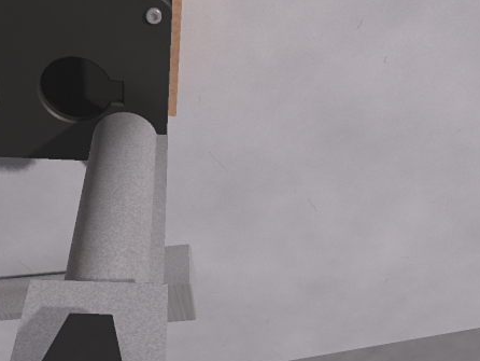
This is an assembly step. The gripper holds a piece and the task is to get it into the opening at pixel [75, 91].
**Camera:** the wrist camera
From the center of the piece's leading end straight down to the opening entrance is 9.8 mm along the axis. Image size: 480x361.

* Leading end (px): [125, 139]
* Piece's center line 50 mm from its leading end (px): [112, 244]
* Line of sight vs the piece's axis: 34°
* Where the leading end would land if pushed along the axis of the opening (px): [127, 122]
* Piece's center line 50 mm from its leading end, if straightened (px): [112, 244]
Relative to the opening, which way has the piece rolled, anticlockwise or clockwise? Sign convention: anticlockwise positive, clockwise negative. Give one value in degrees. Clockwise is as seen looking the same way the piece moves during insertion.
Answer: 0
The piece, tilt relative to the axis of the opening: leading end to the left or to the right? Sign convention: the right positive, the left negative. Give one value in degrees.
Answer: 0
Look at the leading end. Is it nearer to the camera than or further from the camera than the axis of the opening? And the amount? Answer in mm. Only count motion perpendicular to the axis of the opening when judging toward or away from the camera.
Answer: Further, 8 mm
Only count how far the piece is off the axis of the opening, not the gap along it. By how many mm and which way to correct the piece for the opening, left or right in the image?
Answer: 19 mm left
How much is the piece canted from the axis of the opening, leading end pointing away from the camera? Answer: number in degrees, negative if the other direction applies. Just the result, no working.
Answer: 0
